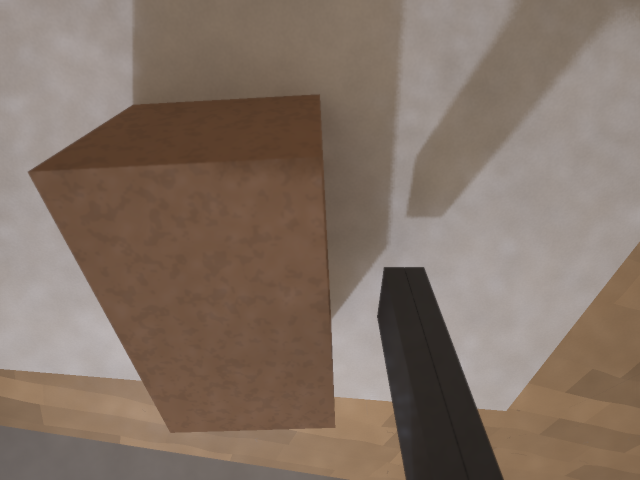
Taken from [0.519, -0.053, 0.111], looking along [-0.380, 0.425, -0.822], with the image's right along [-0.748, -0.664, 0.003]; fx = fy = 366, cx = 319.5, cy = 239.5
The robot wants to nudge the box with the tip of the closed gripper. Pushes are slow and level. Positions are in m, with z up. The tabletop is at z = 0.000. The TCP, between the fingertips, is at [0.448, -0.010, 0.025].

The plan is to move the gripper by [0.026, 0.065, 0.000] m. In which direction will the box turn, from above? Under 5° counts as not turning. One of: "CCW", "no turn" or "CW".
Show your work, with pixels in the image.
The push goes from [398, 291] to [217, 355].
In the image, it goes mostly left.
The center of mass is at [239, 275]. Projected to the push's height, it's at [238, 279].
The push's line passes below the center of mass.
Pushing left, below the center of mass, turns it clockwise.
Answer: CW

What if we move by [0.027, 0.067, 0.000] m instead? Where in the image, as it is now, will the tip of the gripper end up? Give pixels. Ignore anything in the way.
[211, 358]

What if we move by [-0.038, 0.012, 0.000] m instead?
[442, 360]
